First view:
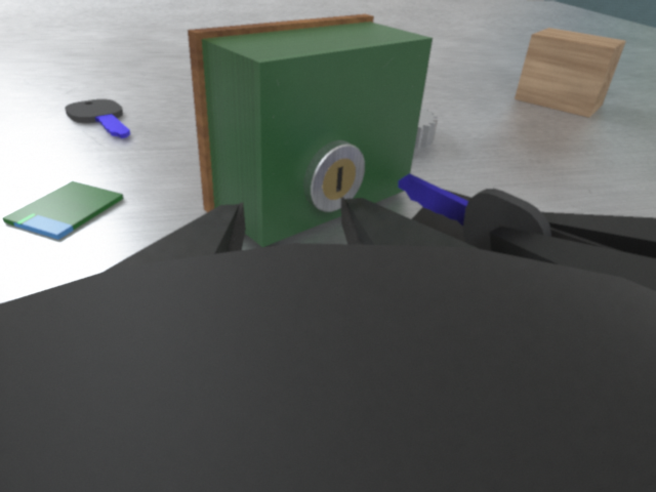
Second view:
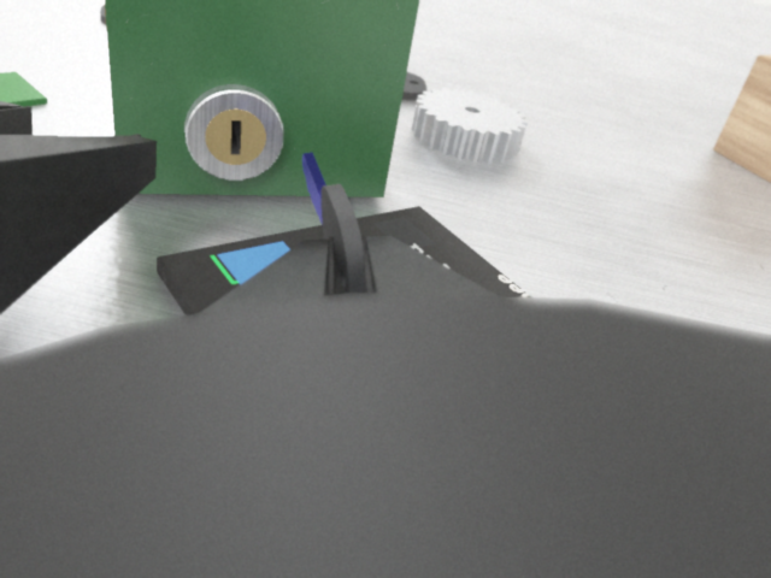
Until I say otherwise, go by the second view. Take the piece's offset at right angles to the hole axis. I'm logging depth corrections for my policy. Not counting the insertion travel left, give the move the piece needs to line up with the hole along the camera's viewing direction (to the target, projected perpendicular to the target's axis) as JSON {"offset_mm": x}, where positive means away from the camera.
{"offset_mm": -5.2}
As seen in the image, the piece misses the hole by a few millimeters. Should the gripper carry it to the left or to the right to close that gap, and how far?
To the left, 14.6 mm
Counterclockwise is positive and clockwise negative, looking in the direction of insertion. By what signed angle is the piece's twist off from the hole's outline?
+10°
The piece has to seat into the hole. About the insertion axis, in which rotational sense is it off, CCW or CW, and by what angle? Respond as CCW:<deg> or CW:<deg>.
CCW:10
